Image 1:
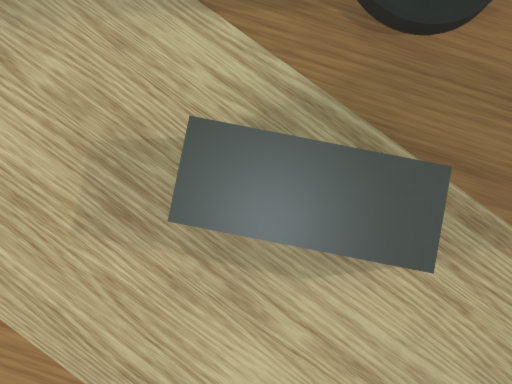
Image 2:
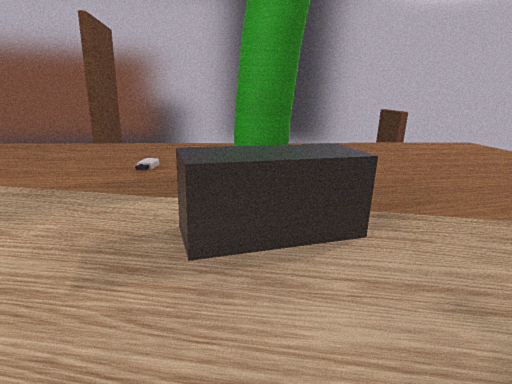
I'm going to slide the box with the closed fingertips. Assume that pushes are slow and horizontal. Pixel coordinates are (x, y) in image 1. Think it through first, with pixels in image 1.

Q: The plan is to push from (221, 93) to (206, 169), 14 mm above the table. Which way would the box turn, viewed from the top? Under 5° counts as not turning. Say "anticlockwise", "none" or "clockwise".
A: Center of mass: (304, 197)
Looking along the push, its line passes 53 mm right of the center of mass.
Pushing on the right turns it counterclockwise.
Answer: anticlockwise
